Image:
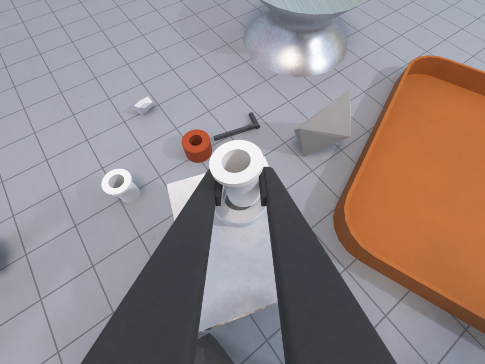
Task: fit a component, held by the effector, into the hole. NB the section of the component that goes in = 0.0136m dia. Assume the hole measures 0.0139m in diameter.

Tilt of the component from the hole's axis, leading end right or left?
right
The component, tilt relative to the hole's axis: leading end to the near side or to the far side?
near side
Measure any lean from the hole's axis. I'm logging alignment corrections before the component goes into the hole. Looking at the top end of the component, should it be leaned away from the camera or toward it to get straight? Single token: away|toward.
toward
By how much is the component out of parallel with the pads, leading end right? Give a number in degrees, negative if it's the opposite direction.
8
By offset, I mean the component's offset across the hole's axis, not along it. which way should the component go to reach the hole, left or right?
left
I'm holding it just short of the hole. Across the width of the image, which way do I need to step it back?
To the left.
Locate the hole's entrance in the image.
x=239, y=194
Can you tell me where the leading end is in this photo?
x=244, y=192
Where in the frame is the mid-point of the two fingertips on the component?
x=241, y=170
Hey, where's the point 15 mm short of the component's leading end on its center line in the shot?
x=238, y=171
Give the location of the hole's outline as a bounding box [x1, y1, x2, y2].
[223, 180, 255, 210]
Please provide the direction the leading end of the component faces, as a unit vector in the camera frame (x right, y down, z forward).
[0.13, 0.53, 0.84]
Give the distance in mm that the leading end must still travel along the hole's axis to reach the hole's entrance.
3.4 mm
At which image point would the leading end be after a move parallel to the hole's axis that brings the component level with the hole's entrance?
x=244, y=195
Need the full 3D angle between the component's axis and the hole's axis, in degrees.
11
